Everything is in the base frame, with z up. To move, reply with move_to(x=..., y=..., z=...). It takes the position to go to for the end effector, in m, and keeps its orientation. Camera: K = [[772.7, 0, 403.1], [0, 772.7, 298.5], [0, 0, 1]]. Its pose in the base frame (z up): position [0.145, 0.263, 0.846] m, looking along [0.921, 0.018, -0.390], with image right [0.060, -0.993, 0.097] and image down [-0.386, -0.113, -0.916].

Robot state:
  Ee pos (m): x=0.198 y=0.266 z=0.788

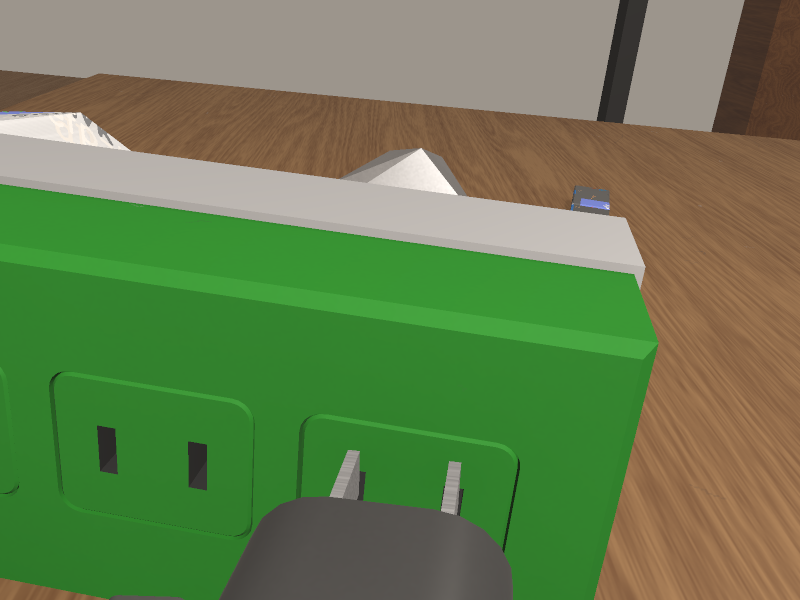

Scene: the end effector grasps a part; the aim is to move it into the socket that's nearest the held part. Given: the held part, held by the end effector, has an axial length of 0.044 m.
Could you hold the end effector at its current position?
move_to(x=0.198, y=0.266, z=0.788)
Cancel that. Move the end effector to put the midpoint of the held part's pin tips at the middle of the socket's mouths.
move_to(x=0.199, y=0.266, z=0.783)
